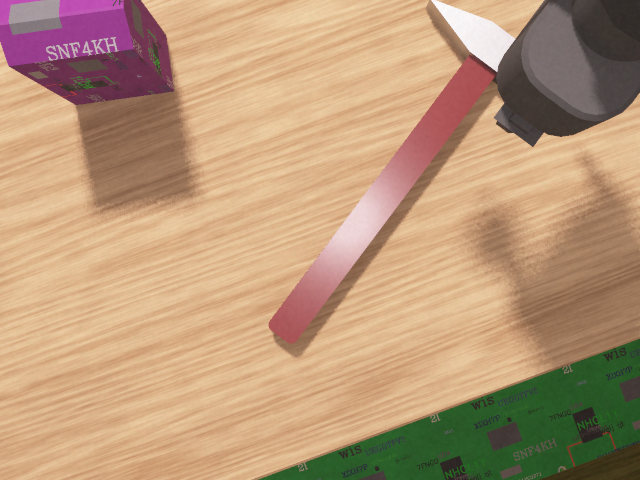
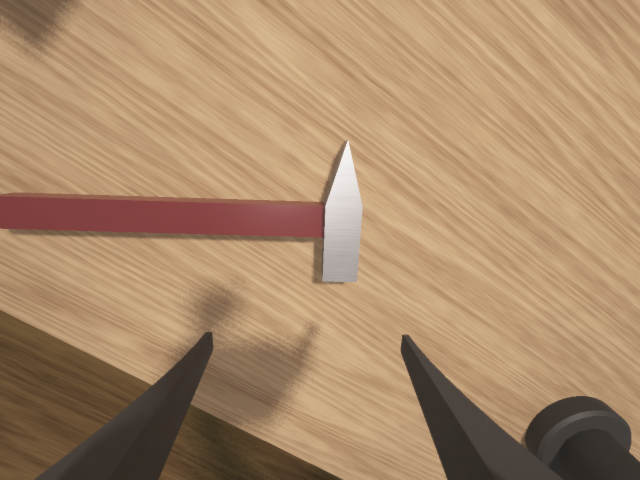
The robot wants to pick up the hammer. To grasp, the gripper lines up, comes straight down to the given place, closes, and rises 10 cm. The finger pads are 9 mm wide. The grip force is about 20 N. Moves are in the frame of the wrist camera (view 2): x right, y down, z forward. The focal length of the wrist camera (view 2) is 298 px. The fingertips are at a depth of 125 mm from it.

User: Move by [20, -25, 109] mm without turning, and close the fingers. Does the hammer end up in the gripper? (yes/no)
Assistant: yes

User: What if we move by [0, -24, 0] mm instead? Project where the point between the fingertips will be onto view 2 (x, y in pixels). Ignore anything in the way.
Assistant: [308, 283]

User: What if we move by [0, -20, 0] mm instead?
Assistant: [308, 294]
